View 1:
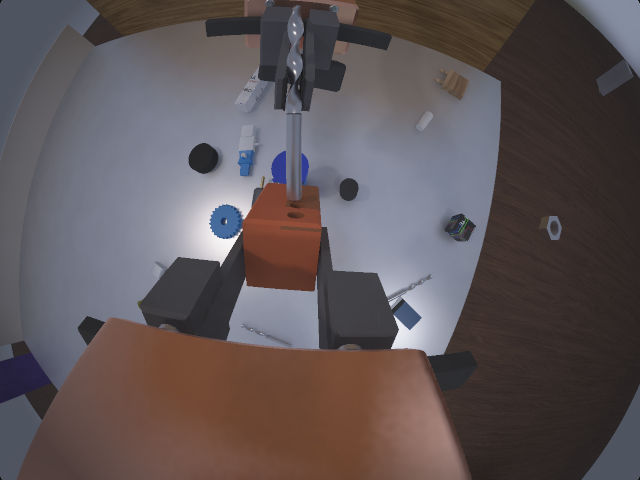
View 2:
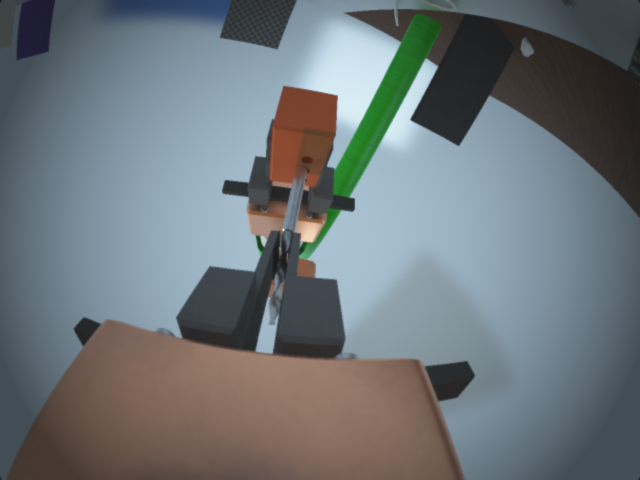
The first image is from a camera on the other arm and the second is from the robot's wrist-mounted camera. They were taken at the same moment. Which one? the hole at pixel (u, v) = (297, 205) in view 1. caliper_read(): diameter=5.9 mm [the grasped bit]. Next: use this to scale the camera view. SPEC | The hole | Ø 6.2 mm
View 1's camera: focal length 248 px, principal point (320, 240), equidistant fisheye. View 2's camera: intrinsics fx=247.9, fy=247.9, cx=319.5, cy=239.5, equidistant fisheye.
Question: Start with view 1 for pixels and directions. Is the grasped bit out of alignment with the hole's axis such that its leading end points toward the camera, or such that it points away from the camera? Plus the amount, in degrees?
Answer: Away, 1°

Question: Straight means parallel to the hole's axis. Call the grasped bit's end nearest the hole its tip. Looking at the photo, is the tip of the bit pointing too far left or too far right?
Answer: It's pointing too far right.

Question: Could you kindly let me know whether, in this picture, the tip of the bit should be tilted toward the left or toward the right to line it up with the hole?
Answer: The tip should be tilted toward the left.

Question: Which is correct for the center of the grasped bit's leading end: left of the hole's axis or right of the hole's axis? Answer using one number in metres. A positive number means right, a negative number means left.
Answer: -0.0015
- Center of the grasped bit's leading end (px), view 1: (294, 199)
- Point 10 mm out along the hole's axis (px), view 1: (299, 180)
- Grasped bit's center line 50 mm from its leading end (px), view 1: (294, 69)
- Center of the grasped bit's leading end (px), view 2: (301, 169)
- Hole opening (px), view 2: (304, 170)
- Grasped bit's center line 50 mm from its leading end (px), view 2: (281, 267)
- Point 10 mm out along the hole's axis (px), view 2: (302, 187)
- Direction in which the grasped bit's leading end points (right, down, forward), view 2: [0.15, -0.95, 0.28]
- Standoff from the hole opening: 0.0013 m
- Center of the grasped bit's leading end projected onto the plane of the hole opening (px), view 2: (301, 166)
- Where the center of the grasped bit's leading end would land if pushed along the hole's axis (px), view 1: (293, 202)

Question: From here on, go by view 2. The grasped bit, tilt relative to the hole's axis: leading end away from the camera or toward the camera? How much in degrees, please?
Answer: Toward, 1°

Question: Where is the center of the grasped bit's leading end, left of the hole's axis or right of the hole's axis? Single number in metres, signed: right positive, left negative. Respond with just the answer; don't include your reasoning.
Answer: -0.0014
